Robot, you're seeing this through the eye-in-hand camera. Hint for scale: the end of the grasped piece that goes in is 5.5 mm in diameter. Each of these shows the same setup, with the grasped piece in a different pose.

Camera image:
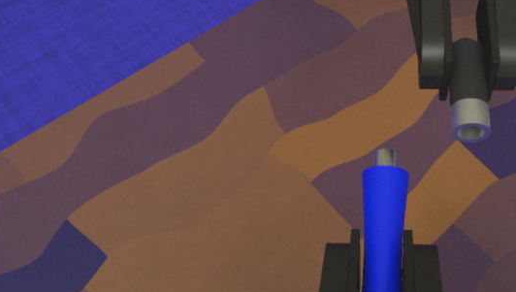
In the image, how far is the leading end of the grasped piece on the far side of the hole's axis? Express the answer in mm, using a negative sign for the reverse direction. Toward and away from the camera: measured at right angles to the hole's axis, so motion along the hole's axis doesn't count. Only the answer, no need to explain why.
7.1
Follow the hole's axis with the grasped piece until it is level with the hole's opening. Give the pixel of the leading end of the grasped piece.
(386, 150)

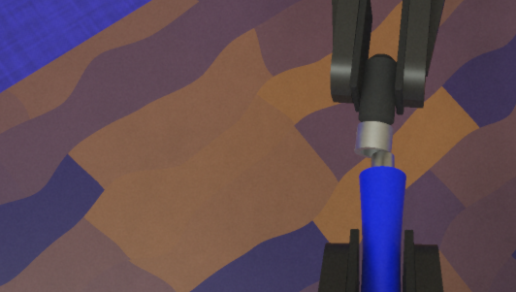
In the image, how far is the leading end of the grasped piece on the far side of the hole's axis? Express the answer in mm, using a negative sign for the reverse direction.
-0.2
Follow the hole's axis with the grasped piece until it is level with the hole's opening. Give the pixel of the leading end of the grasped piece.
(383, 153)

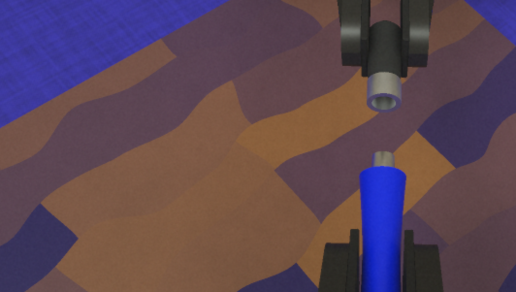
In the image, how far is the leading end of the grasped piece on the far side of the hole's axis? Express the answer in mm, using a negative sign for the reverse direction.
0.0
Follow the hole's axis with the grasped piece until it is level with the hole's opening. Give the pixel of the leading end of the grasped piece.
(383, 103)

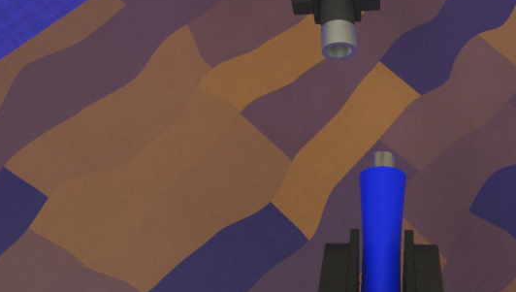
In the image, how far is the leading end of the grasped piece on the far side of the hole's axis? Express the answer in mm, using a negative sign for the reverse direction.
5.2
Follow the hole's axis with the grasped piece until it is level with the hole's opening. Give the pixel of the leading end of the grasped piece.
(375, 60)

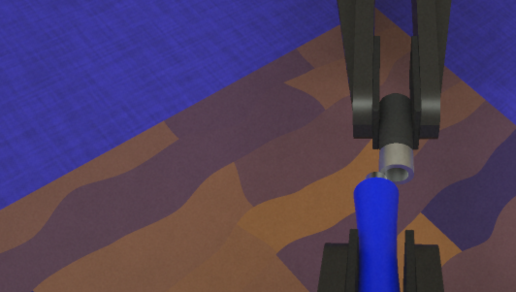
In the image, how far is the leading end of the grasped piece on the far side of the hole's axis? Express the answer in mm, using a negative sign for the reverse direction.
1.1
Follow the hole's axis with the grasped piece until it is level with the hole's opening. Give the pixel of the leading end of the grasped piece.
(375, 177)
